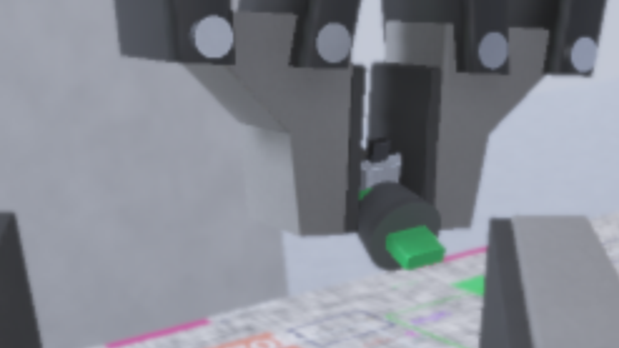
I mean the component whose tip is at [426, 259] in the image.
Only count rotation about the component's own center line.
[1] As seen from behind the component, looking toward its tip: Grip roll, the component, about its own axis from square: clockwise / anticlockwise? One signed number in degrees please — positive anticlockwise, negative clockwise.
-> -10
